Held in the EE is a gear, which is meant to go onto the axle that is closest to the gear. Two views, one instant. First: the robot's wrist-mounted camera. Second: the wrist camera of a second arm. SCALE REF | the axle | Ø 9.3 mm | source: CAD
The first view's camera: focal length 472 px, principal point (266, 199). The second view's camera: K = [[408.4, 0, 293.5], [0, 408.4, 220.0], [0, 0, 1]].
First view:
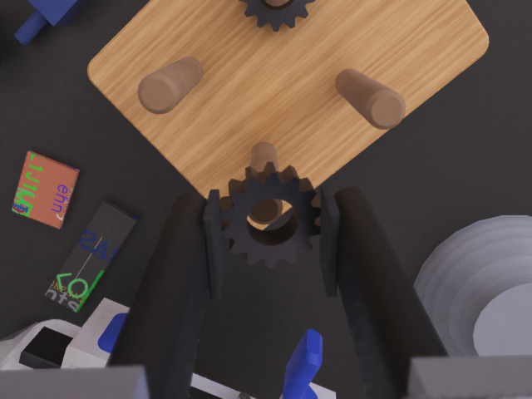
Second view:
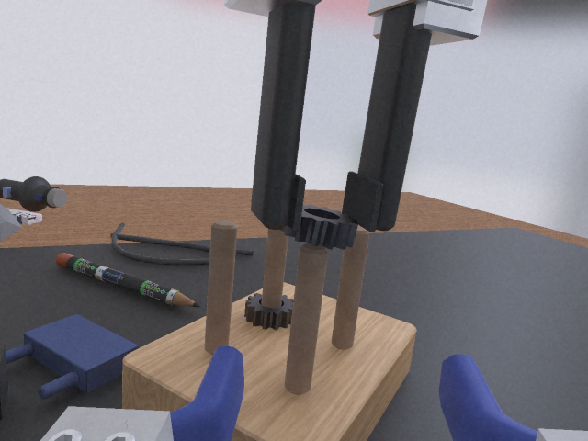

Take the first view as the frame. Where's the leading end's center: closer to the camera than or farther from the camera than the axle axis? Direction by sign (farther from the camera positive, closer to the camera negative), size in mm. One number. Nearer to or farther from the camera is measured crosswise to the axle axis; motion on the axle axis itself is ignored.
-1.4
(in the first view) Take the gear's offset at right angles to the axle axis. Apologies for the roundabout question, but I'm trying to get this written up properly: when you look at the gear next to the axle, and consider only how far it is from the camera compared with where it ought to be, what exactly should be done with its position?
Move it farther from the camera
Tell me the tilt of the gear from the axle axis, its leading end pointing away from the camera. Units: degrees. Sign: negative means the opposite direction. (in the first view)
-2
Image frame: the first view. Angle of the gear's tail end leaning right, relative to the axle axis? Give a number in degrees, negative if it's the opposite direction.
5
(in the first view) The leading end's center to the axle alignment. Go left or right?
Left
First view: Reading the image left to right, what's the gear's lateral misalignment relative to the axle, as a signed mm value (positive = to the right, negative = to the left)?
+1.1 mm
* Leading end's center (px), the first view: (268, 208)
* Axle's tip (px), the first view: (264, 209)
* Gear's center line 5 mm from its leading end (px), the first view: (271, 217)
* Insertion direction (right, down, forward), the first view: [-0.01, -0.36, 0.93]
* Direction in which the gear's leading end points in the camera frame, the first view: [-0.10, -0.39, 0.91]
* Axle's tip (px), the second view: (314, 246)
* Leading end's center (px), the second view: (316, 236)
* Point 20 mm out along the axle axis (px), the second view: (321, 184)
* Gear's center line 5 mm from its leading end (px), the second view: (320, 221)
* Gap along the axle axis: 3.0 mm
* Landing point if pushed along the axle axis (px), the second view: (315, 245)
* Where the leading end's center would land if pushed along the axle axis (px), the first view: (268, 204)
